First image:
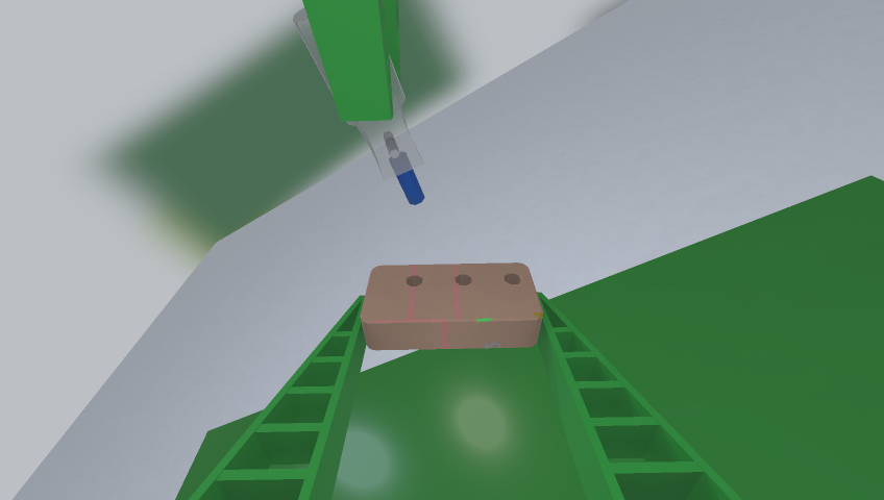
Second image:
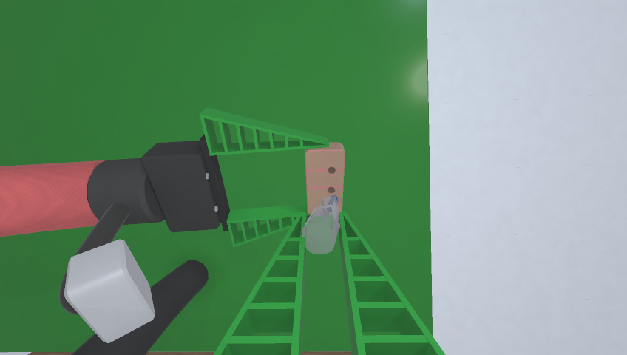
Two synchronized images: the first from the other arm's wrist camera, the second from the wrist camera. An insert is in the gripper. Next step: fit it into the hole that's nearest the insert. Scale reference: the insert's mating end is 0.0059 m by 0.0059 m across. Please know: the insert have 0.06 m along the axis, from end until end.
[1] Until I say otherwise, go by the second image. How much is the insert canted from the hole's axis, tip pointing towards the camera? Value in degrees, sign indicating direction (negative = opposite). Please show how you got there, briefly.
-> Tip at (334, 199)
50 mm back along its center line: (321, 229)
If it were straight, that would be at (340, 250)
The difference has a component of 18.8 px nearer to the camera
At about 1.32 px/mm, that's 18.8 / 1.32 = 14.2 mm
Its rear end leans asin(14.2 / 50) = 16° that way, so its tip points further from the camera
Answer: -16
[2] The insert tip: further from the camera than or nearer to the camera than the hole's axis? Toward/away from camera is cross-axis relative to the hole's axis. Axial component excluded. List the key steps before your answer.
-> The second image: tip at (334, 199), hole at (331, 170)
The first image: tip at (416, 199), hole at (414, 280)
Let g be the gap along the axis, d the offset away from the second image's camera, and s the offset to the right in the second image
s ≈ -0.4 mm
In the second image it looks 21.3 mm out along the axis: 0.48 g + 0.87 d = 21.3
In the first image it looks 28.2 mm out along the axis: 0.75 g + 0.66 s = 28.2
Solving: g = 38.0 mm, d = 3.5 mm
Answer: Further
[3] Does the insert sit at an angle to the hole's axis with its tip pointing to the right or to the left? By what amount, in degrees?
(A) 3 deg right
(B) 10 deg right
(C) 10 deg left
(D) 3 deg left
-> B
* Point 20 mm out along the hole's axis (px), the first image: (410, 241)
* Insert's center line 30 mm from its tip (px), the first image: (382, 123)
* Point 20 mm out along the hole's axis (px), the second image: (332, 182)
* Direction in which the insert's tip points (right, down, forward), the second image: [0.22, -0.25, 0.94]
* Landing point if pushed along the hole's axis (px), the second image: (331, 173)
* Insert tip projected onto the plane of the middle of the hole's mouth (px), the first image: (422, 280)
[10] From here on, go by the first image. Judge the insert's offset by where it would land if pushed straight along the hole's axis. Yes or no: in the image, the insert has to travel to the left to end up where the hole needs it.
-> Yes
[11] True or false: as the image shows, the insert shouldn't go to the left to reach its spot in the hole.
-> False
